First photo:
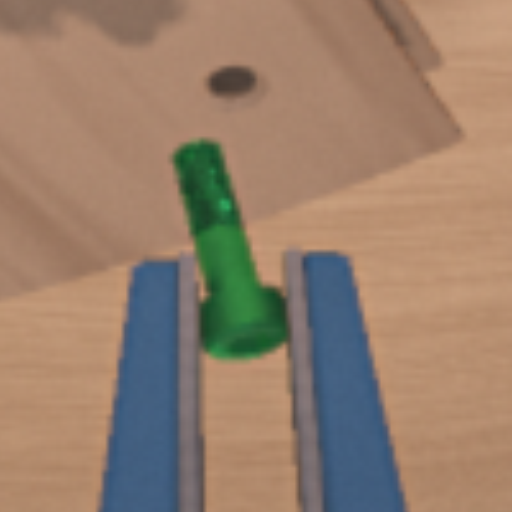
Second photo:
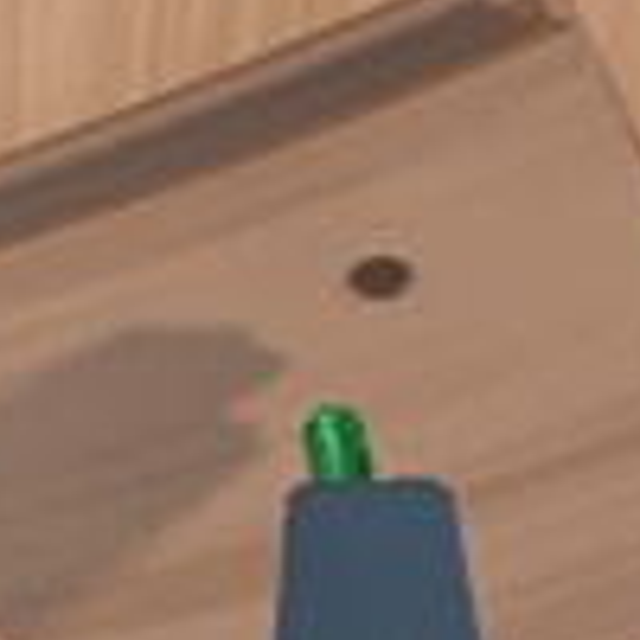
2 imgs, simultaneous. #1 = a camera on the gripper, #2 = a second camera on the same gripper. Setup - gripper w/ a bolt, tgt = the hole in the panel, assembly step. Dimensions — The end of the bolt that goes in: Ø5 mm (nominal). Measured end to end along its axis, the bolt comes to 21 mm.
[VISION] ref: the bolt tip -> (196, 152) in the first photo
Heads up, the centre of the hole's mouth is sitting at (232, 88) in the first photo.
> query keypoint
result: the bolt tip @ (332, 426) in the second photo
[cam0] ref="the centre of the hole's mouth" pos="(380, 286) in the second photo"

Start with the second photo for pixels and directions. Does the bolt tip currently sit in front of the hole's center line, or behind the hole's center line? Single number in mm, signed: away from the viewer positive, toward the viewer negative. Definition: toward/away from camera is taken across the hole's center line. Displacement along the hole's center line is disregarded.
+4

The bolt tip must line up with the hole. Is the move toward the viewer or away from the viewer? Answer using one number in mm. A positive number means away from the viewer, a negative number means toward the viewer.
-4

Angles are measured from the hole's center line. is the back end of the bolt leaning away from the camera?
no

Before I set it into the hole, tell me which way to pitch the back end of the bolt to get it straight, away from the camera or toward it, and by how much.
Away from the camera by 8°

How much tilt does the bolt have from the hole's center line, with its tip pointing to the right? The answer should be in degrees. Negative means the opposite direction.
-5

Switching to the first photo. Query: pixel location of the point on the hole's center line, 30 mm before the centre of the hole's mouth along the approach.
(259, 332)

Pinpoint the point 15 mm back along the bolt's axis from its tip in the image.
(232, 285)

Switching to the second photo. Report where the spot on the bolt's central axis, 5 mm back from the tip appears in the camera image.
(341, 467)

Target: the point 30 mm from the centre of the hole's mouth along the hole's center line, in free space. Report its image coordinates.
(412, 575)

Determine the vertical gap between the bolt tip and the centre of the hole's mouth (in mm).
12

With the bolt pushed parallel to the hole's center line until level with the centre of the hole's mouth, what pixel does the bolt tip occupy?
(325, 323)

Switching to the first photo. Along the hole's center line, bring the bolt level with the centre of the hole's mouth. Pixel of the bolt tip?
(189, 63)

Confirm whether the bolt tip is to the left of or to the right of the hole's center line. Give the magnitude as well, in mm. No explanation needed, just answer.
4 mm left

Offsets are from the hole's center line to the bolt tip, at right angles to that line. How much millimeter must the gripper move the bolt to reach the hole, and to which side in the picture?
4 mm to the right
